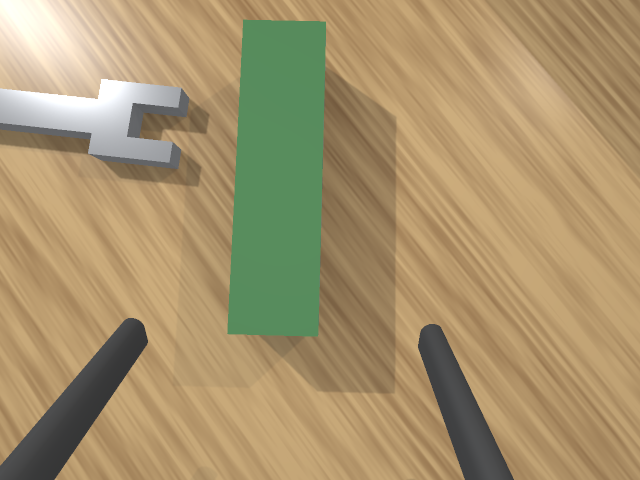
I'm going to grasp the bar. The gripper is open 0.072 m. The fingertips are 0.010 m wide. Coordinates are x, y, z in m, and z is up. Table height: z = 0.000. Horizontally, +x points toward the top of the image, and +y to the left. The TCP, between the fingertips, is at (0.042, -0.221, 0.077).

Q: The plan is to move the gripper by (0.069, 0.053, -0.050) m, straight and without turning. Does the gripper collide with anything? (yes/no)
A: yes

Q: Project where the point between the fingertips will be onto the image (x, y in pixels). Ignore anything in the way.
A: (175, 151)

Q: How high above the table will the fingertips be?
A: 0.027 m

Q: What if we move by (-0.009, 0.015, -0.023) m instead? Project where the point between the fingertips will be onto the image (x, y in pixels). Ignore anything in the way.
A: (243, 351)
